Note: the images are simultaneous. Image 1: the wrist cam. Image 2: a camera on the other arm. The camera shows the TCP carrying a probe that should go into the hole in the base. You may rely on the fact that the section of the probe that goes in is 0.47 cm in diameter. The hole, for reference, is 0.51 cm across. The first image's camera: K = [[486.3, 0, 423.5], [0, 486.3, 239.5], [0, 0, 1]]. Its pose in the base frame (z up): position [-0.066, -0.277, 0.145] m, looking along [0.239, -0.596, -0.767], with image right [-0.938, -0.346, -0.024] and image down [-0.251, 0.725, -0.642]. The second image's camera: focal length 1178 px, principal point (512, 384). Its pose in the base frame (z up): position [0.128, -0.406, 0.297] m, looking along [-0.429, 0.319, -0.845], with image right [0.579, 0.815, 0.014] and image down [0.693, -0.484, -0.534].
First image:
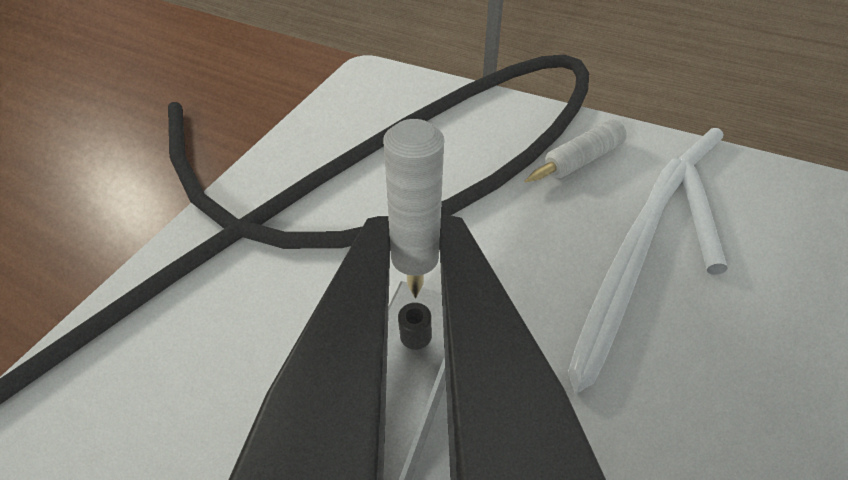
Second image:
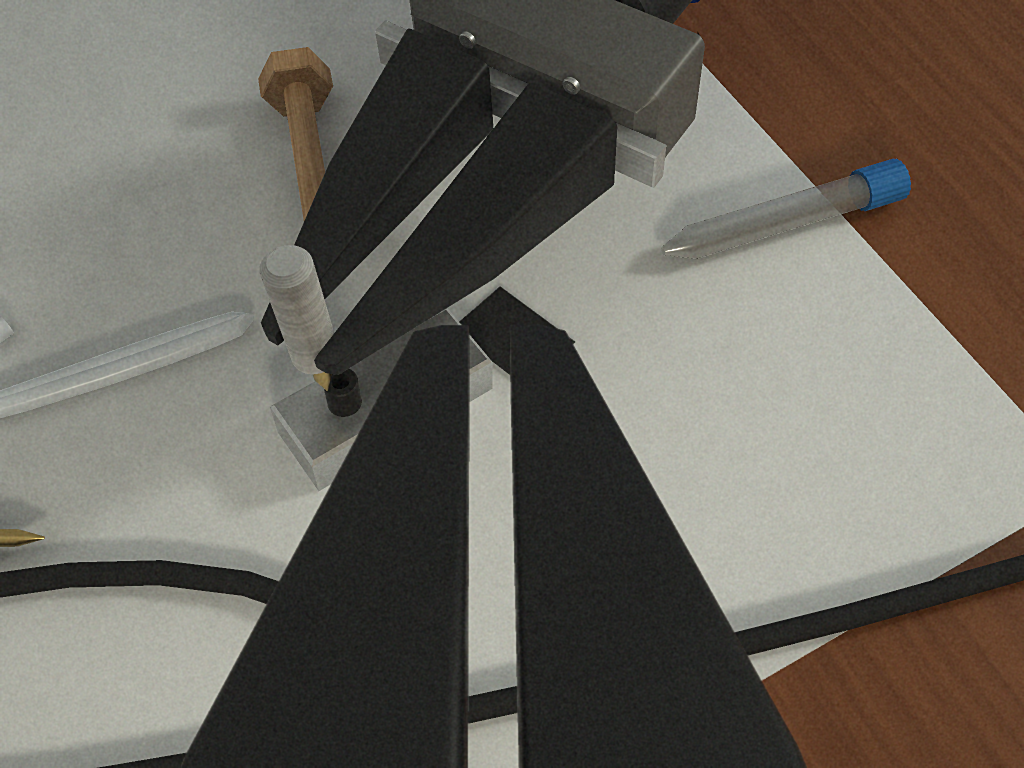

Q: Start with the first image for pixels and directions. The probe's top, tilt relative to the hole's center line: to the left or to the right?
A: right
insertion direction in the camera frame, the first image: [0.02, 0.64, 0.77]
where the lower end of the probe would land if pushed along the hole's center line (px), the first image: (415, 301)
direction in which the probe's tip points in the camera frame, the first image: [-0.01, 0.67, 0.74]
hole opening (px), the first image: (414, 316)
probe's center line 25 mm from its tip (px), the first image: (414, 237)
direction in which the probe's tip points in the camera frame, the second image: [0.04, 0.52, 0.85]
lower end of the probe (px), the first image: (415, 297)
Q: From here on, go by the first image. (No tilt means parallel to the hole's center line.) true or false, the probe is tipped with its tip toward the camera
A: true
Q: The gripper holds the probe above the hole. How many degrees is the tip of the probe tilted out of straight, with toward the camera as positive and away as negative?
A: +2°
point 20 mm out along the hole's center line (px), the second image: (331, 339)
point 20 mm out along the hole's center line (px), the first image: (411, 274)
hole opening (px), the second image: (340, 381)
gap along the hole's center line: 2 mm
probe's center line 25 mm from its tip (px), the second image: (309, 338)
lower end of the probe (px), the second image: (327, 389)
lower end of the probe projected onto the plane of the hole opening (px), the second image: (327, 393)
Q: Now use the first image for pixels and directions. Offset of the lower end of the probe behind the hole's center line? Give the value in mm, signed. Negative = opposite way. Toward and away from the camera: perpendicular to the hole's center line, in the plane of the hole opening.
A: 5
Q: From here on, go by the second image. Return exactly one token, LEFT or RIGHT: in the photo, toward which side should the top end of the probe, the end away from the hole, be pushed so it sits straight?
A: RIGHT
